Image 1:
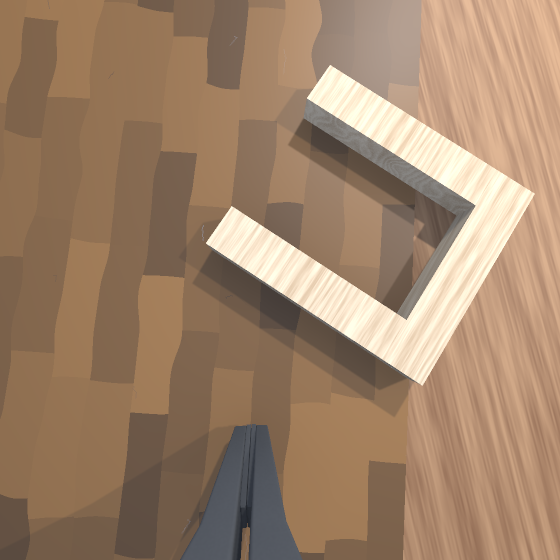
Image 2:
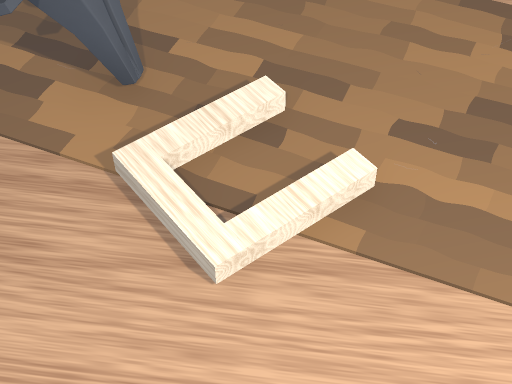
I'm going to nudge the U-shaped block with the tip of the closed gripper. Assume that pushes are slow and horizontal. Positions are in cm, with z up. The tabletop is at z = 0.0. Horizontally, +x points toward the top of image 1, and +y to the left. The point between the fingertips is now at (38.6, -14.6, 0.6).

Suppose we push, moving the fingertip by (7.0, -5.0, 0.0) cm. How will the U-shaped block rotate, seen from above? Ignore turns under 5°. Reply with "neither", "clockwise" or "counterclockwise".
neither

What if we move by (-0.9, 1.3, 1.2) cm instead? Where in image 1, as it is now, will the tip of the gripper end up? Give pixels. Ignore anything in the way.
(214, 471)

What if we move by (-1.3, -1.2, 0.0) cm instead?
(280, 465)
